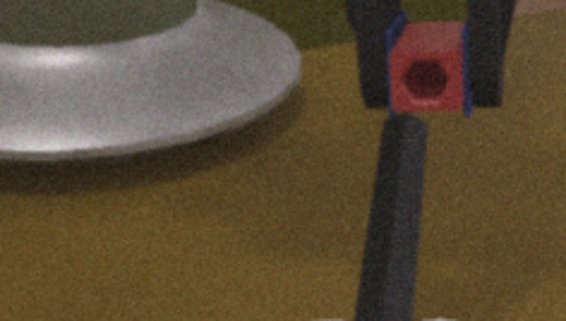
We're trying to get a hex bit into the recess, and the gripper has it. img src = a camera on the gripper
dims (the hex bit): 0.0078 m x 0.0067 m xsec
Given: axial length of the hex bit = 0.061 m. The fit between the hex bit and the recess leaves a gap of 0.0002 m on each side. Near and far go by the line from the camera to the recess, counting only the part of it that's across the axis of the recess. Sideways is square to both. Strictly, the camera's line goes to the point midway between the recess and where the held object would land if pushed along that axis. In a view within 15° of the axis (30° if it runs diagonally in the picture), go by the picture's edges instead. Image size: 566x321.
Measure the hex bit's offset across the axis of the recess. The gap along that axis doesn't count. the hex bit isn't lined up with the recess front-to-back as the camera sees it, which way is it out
back, away from the camera
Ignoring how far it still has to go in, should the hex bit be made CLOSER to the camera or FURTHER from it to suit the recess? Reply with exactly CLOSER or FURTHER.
CLOSER
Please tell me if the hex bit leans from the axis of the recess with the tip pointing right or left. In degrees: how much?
7.8 degrees left
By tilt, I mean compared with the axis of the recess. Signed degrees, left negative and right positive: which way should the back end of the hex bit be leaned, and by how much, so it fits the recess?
-7.8°
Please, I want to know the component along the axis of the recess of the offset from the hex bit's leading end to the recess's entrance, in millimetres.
23
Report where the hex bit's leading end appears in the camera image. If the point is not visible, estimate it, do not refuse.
(405, 131)
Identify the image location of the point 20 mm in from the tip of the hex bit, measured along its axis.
(397, 202)
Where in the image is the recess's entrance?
(425, 81)
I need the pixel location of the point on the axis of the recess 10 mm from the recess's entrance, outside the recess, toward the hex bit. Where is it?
(418, 97)
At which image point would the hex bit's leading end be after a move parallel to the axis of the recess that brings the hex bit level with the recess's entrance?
(422, 90)
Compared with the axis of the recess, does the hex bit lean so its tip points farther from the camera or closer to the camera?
closer
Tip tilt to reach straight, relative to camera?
9.5° away from the camera.
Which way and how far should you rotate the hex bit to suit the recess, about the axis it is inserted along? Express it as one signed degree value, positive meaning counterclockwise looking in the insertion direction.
-23.1°
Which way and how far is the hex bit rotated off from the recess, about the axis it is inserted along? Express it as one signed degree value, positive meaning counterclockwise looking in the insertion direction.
+23.1°
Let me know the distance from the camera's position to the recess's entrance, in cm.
20.8 cm
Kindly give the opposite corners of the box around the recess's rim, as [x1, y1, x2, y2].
[402, 61, 448, 101]
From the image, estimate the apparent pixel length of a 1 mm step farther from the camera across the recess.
5.6
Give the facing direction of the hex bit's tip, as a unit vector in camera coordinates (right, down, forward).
[-0.07, -0.47, 0.88]
